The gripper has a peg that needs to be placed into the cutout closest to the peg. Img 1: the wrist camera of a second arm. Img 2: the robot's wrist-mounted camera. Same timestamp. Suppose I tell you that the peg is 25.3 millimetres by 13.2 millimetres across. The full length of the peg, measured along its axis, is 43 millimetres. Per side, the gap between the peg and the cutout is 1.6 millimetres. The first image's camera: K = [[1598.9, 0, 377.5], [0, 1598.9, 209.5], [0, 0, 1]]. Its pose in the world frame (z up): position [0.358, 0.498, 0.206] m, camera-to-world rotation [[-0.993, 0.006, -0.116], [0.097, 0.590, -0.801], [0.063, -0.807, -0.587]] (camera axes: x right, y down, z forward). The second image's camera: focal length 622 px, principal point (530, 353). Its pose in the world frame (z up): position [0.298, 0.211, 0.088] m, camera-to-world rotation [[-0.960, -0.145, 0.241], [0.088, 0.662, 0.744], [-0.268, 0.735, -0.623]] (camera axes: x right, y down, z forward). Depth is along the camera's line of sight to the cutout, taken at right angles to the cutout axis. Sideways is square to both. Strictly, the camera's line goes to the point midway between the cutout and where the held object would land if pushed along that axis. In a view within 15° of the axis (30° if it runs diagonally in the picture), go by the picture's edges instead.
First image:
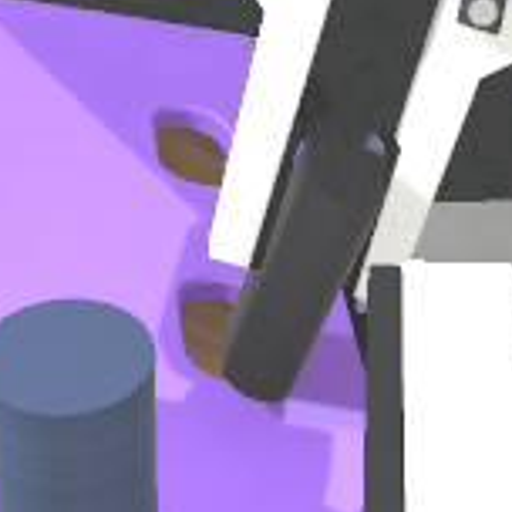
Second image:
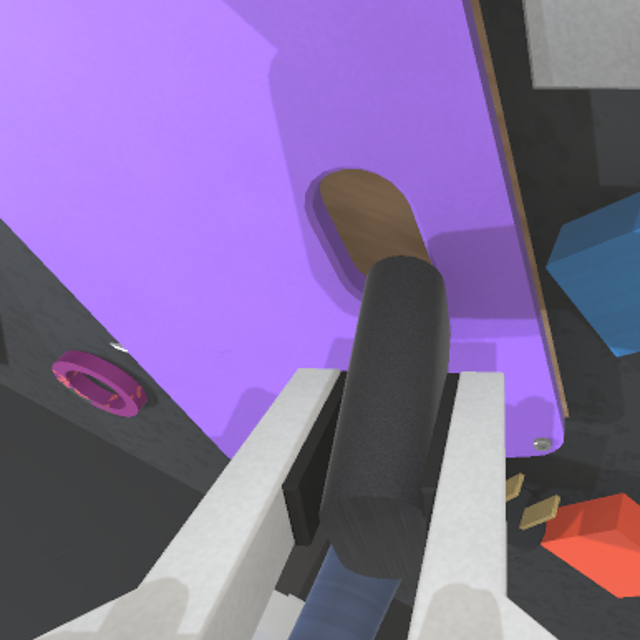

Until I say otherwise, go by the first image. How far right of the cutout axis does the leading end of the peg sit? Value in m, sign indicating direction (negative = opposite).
0.0067
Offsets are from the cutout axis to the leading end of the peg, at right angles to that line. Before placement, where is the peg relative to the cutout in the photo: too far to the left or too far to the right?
It's too far to the right.
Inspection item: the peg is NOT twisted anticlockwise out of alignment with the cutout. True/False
True
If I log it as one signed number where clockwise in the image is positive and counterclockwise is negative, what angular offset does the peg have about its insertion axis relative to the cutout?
11°
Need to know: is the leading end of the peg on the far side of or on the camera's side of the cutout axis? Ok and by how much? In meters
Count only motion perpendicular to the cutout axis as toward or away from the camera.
0.0098 m to the camera's side
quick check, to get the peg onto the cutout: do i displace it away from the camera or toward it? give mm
away from the camera, 9.8 mm
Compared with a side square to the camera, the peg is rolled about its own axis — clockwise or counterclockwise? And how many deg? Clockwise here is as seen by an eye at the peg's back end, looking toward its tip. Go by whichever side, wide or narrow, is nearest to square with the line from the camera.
12 degrees counterclockwise
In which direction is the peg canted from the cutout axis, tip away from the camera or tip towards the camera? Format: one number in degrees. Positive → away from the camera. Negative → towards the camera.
1
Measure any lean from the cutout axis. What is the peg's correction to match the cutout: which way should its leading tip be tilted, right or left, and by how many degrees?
Right, 5 degrees
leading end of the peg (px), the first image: (260, 351)
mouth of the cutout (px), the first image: (228, 326)
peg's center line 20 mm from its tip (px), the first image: (299, 266)
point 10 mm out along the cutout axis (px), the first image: (241, 284)
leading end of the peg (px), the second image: (410, 310)
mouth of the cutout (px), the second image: (375, 246)
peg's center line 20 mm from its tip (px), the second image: (399, 401)
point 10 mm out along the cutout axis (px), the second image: (361, 285)
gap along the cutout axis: 0.0044 m
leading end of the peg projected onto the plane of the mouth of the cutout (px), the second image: (414, 294)
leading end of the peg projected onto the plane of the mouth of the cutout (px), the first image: (254, 370)
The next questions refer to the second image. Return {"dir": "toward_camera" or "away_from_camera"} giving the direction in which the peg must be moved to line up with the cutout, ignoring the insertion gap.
{"dir": "toward_camera"}
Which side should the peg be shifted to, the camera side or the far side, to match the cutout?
The camera side, 7.9 mm.
